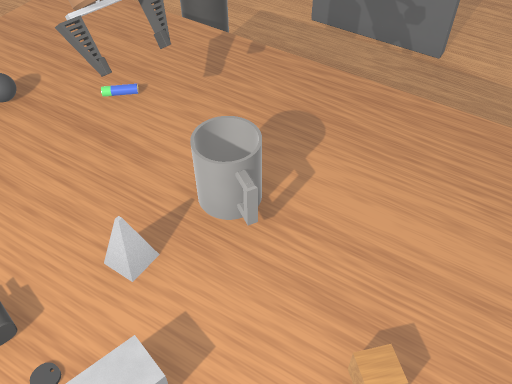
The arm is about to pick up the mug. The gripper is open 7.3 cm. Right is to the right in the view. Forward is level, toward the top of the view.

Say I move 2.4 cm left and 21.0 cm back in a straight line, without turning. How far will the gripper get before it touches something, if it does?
All the way
